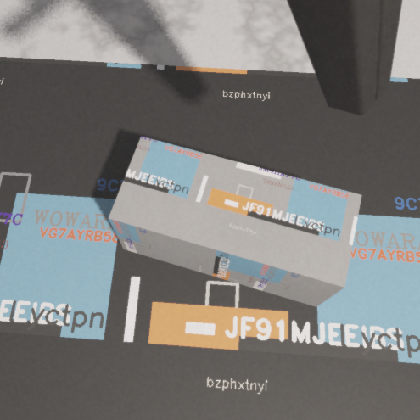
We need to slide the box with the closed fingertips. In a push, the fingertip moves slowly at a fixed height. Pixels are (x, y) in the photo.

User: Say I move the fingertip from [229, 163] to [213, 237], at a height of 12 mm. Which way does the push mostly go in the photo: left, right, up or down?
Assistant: down

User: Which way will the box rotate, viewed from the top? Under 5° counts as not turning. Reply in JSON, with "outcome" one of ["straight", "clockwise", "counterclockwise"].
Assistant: {"outcome": "counterclockwise"}
